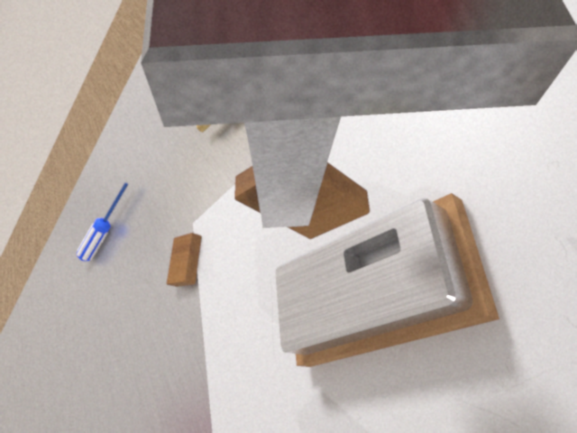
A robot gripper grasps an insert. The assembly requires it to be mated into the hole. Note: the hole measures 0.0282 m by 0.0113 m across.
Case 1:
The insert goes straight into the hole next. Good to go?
No. Swing the insert's tail end 6° down in the image, pivoting on its leading end. Shift the insert 7.9 mm down in the image and 9.2 mm away from the camera. Then push it straight in.

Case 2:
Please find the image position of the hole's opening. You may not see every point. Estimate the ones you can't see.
(370, 251)

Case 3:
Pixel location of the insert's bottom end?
(338, 216)

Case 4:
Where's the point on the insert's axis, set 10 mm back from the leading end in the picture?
(320, 205)

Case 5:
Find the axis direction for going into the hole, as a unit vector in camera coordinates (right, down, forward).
[0.72, 0.28, 0.63]

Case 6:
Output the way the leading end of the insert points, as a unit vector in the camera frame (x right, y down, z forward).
[0.69, 0.38, 0.62]

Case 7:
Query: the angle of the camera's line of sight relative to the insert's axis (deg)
45°

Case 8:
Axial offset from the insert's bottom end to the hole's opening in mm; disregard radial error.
35.5 mm

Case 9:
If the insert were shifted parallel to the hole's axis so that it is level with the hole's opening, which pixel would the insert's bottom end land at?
(394, 240)

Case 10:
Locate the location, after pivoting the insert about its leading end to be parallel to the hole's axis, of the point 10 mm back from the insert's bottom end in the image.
(319, 208)
